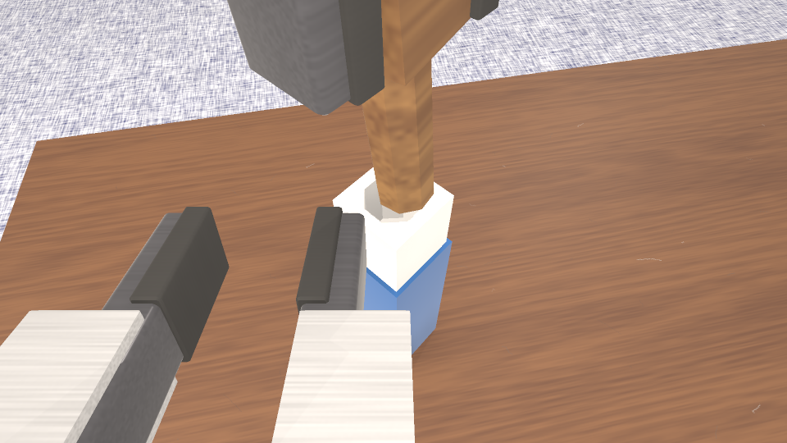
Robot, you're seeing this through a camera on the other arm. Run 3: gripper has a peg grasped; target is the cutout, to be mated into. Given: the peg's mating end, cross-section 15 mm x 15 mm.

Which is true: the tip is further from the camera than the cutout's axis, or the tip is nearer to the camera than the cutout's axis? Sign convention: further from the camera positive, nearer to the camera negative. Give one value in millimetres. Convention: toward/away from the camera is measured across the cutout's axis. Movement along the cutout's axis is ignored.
-3

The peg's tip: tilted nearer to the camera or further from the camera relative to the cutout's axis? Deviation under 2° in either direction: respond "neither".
neither

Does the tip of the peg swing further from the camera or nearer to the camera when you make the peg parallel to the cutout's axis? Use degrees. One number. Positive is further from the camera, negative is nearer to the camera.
0

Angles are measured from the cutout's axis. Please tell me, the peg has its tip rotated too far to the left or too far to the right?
Too far to the right.

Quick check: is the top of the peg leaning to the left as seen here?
Yes.
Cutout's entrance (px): [393, 196]
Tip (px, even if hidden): [405, 192]
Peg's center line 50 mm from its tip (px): [388, 30]
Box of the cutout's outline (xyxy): [364, 174, 423, 221]
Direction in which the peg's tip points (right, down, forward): [0.09, 0.57, 0.82]
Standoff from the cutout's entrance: 6 mm
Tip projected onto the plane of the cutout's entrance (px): [405, 204]
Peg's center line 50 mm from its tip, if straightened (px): [409, 30]
